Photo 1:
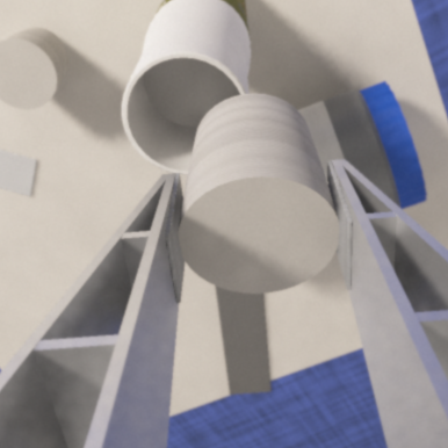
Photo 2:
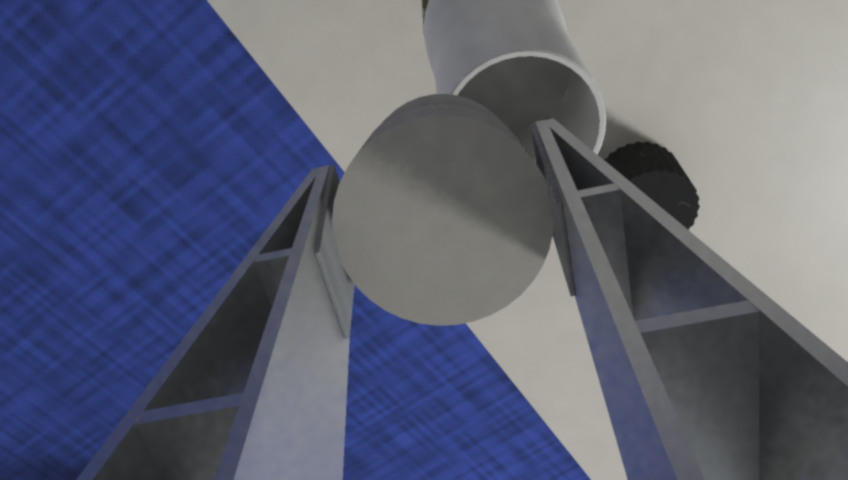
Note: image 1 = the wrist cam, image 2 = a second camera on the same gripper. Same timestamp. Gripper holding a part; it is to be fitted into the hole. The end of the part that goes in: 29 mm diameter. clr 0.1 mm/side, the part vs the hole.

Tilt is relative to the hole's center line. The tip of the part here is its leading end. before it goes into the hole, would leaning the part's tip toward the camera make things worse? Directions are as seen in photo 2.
no
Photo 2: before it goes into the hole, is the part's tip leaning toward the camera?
no
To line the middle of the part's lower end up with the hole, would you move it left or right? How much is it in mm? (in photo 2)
Right, 15.9 mm
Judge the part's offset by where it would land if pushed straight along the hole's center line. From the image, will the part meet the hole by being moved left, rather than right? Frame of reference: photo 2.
No
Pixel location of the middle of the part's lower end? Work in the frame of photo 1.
[252, 144]
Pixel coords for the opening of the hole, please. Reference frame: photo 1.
[186, 117]
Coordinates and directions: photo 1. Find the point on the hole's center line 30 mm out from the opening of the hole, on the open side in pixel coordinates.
[177, 168]
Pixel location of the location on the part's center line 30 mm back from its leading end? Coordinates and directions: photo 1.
[258, 235]
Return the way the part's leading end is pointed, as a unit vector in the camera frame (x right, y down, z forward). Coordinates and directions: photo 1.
[-0.02, -0.69, 0.72]
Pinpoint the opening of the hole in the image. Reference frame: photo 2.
[523, 130]
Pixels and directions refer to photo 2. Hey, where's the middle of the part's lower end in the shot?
[441, 168]
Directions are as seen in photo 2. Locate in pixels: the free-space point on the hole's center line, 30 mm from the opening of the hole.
[546, 207]
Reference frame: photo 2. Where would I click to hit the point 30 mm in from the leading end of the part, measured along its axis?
[442, 222]
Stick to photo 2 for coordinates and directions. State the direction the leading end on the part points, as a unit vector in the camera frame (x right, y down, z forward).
[0.02, -0.34, 0.94]
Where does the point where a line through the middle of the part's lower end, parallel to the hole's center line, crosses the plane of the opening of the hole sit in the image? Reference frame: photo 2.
[439, 135]
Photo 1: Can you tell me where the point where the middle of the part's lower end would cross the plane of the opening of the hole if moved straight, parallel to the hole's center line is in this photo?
[251, 122]
